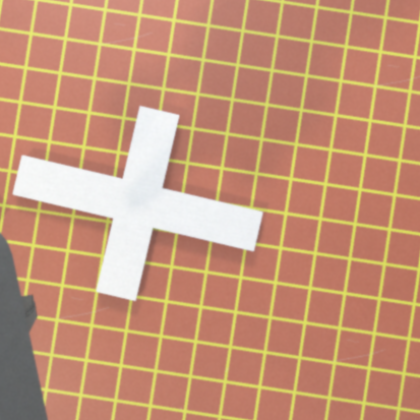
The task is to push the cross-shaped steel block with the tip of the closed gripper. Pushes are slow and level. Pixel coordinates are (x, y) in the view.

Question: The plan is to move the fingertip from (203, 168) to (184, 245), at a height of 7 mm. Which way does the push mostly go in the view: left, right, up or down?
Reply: down

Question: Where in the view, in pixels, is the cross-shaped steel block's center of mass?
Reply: (137, 203)

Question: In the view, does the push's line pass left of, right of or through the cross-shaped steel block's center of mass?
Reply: Right of it

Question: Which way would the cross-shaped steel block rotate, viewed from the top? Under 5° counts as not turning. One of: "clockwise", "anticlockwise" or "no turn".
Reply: clockwise
